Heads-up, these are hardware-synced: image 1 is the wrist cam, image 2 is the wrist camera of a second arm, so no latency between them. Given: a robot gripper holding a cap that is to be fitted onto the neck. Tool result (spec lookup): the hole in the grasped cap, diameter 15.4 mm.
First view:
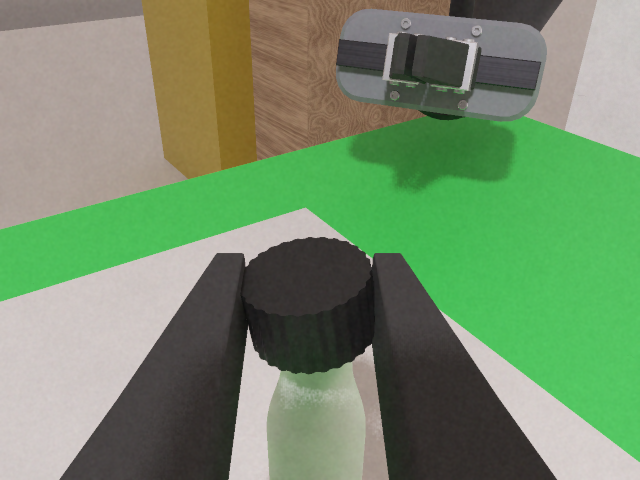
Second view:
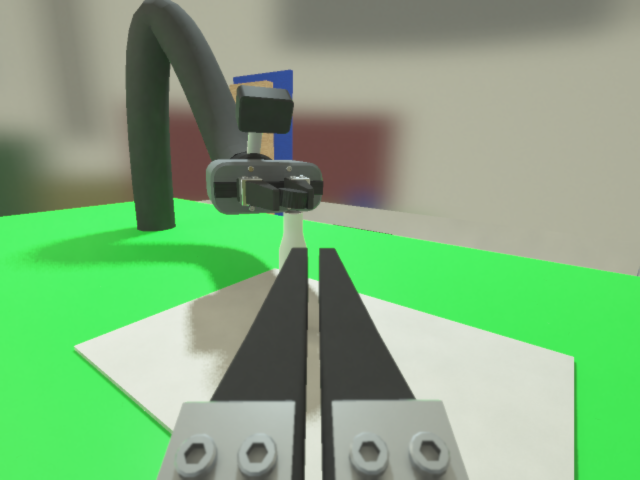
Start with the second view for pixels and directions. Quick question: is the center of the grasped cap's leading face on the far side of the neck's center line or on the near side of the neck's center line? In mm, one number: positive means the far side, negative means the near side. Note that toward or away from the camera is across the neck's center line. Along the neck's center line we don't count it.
7.7

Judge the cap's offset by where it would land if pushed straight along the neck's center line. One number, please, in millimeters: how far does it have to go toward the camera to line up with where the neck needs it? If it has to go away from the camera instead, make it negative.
+7.7 mm

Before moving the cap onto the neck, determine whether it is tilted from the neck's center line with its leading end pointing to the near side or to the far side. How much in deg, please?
2° to the near side

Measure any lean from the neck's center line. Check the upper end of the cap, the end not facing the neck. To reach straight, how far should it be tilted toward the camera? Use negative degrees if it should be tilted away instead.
2°

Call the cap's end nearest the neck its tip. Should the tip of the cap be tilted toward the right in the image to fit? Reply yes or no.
yes

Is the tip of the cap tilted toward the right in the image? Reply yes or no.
no

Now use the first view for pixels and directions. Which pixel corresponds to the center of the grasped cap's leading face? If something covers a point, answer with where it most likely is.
(314, 328)

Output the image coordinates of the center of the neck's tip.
(317, 311)

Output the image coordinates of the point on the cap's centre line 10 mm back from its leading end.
(305, 280)

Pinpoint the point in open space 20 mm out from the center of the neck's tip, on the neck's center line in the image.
(318, 215)

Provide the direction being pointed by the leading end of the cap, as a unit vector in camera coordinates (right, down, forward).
[0.13, 0.84, 0.53]

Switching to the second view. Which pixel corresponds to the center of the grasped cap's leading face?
(291, 206)

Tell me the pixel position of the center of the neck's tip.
(293, 212)

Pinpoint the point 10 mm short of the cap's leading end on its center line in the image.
(292, 192)

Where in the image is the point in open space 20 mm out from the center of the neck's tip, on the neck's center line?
(293, 183)

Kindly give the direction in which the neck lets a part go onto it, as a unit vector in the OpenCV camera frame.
[-0.02, 0.96, 0.26]

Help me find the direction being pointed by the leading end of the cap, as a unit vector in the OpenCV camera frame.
[-0.15, 0.96, 0.22]

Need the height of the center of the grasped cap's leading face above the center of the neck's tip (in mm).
2.8

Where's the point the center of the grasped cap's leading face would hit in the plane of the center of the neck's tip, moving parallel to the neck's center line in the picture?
(291, 210)

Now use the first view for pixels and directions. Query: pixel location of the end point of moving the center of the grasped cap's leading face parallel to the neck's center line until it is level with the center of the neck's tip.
(314, 340)

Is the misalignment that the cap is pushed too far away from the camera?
No

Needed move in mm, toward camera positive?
-7.8 mm
